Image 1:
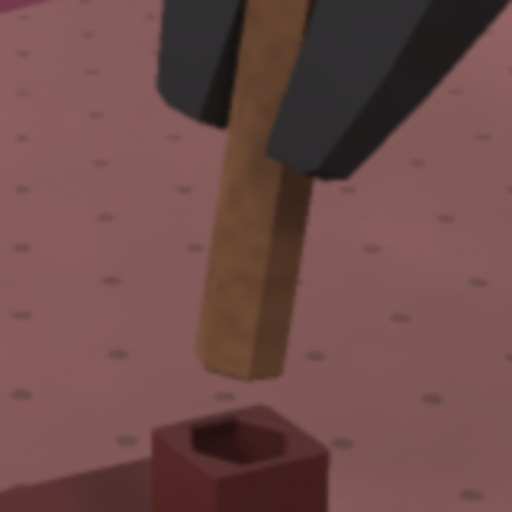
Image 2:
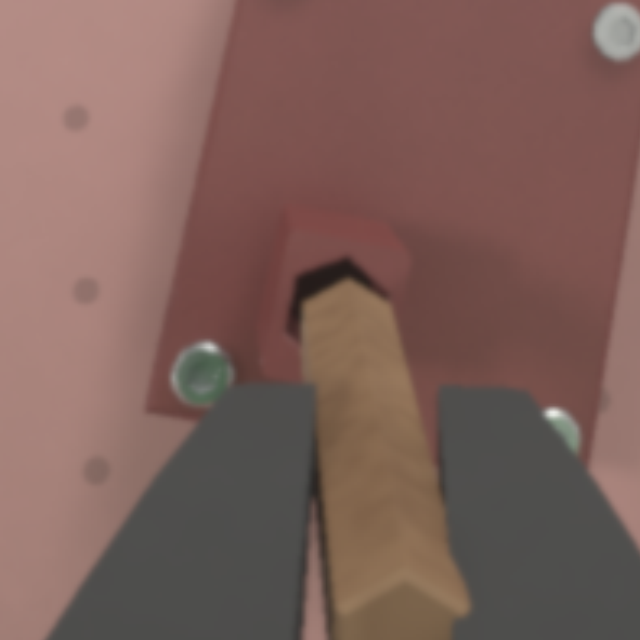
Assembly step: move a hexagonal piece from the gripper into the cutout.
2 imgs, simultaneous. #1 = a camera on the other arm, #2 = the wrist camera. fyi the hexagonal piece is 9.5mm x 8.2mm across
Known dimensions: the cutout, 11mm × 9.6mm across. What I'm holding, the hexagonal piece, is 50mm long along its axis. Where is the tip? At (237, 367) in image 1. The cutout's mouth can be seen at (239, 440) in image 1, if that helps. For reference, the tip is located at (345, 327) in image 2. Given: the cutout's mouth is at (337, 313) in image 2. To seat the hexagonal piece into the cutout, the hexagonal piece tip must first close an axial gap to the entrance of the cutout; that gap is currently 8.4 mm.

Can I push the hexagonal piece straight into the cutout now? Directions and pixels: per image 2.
Not yet. Swing the hexagonal piece's back end 9.1° up in the image, pivoting on its tip. Twist it 9.6° clockwise, as seen from its back end. Then slide it straight in.
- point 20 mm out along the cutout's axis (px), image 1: (244, 262)
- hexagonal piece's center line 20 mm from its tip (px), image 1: (266, 182)
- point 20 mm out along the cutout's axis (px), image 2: (354, 362)
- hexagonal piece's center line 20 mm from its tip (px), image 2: (362, 423)
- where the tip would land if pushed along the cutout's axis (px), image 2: (338, 308)
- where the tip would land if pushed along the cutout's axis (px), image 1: (235, 440)
